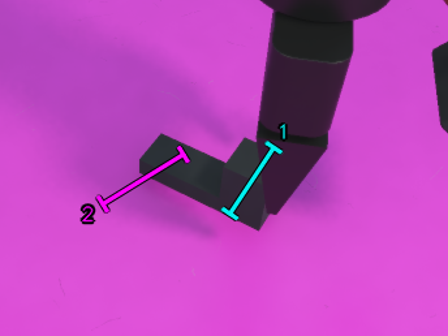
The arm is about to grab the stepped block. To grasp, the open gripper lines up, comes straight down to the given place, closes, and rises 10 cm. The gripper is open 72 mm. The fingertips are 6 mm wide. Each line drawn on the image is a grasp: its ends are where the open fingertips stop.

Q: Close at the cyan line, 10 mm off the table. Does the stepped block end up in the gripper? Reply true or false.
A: true
